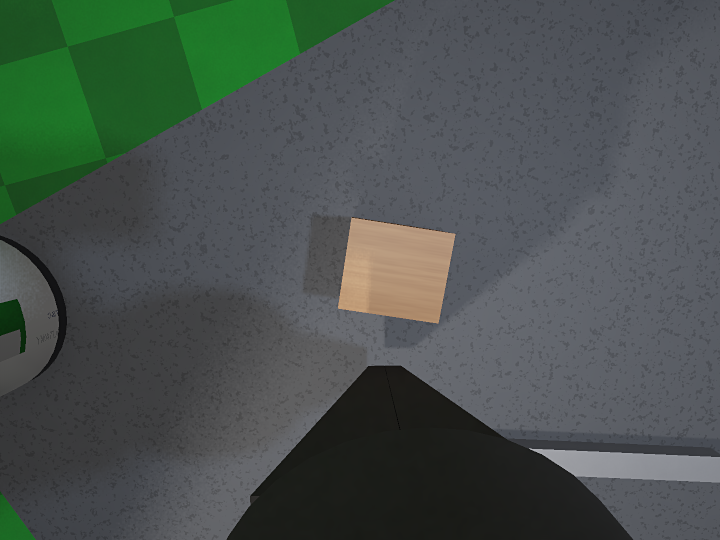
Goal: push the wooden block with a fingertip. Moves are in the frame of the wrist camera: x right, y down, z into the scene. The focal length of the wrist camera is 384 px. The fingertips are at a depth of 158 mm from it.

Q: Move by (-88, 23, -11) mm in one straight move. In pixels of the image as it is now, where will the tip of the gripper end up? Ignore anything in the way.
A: (156, 450)

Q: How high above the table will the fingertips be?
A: 35 mm

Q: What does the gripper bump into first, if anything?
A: Nothing
